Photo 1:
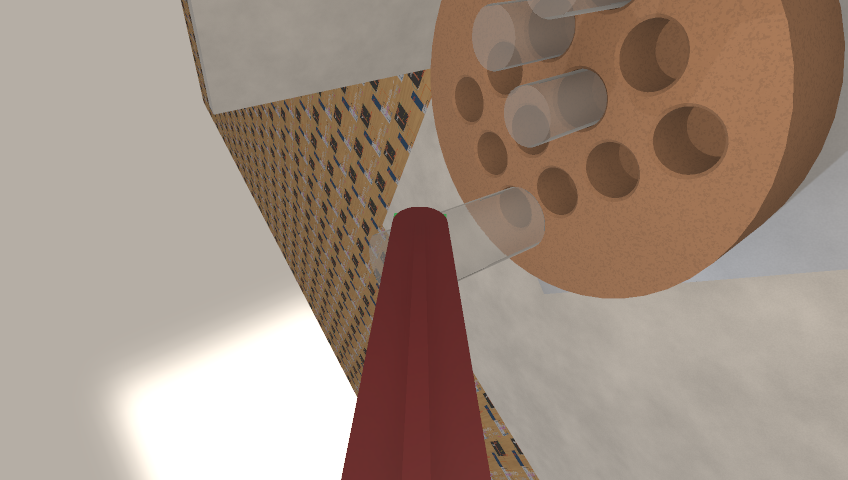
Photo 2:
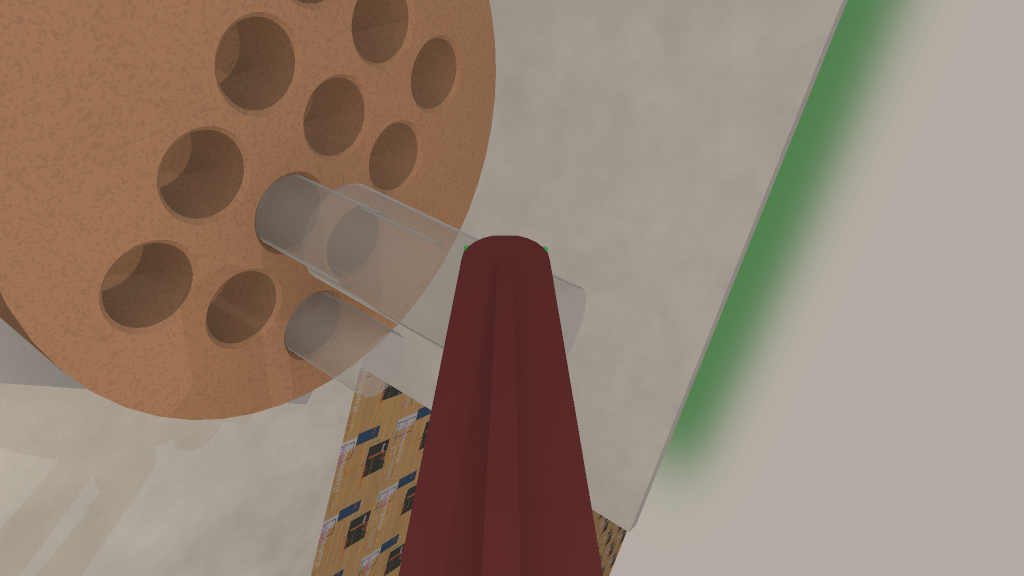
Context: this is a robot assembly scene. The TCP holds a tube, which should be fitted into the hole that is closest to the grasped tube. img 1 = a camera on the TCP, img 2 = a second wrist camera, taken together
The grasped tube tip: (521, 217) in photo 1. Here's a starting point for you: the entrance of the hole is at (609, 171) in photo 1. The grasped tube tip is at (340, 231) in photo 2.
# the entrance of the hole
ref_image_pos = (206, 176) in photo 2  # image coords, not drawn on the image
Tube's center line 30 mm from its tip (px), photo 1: (463, 240)
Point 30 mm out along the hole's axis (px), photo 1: (565, 191)
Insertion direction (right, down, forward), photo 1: [0.81, -0.36, 0.46]
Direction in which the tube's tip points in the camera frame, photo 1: [0.82, -0.31, 0.48]
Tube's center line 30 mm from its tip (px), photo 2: (434, 280)
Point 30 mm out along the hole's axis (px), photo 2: (275, 211)
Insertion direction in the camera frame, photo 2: [-0.81, -0.38, 0.45]
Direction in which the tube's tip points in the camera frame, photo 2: [-0.82, -0.41, 0.40]
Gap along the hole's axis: 54.7 mm
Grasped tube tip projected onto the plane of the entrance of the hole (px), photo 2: (206, 164)
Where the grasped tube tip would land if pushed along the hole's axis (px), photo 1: (605, 177)
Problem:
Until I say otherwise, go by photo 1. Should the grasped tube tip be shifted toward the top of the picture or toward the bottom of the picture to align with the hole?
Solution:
Up
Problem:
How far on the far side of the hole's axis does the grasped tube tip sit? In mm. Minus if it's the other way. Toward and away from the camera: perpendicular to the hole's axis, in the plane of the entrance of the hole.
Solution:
+3.2
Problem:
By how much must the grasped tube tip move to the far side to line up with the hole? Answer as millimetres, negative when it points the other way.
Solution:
-3.2
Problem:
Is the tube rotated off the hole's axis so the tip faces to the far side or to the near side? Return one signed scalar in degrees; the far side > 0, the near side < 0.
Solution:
+1.0
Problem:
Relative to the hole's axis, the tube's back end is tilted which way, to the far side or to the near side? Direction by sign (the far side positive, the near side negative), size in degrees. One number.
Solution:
-1.0
